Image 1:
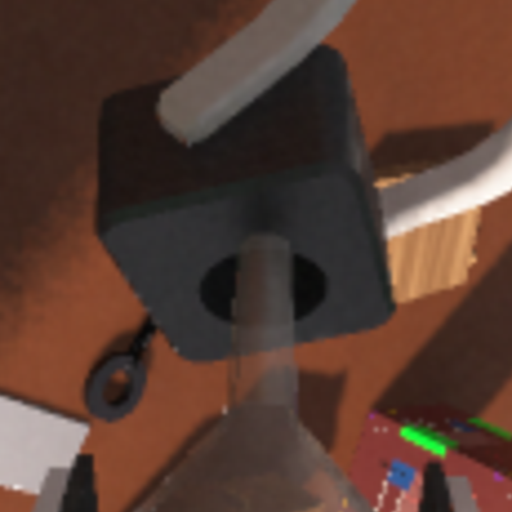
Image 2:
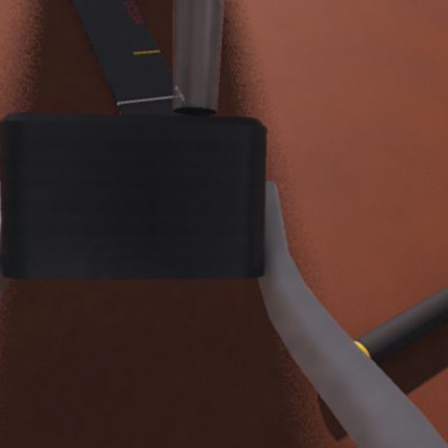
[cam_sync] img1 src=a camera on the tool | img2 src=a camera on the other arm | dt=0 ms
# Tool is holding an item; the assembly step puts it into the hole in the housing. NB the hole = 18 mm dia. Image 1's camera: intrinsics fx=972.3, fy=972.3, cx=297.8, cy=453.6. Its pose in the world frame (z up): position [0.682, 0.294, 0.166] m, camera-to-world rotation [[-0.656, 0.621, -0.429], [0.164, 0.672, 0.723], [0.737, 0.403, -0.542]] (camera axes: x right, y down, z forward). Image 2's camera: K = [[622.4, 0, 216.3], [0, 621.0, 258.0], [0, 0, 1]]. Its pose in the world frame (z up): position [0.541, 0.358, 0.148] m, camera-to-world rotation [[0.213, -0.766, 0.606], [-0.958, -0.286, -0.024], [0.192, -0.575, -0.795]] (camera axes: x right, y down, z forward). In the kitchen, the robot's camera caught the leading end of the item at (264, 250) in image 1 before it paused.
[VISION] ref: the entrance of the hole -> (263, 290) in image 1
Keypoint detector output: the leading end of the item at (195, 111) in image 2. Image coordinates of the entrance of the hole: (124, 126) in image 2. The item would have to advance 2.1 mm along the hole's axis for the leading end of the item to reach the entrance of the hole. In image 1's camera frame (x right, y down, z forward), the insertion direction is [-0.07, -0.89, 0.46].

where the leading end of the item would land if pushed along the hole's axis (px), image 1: (264, 237)
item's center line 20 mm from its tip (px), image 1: (261, 383)
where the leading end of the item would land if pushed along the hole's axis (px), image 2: (195, 125)
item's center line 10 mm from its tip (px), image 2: (197, 45)

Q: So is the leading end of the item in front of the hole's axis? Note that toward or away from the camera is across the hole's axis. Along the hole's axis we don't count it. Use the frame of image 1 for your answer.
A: yes

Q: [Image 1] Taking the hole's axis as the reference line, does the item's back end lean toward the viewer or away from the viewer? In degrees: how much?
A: 1° toward

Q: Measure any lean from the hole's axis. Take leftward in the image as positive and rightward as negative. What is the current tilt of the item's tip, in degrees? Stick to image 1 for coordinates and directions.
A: -4°

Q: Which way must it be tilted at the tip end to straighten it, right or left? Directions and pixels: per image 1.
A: left
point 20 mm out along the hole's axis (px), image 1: (272, 415)

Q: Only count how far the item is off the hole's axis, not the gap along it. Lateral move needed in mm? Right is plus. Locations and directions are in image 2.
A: -10.9 mm

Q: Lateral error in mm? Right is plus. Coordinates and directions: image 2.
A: 10.9 mm
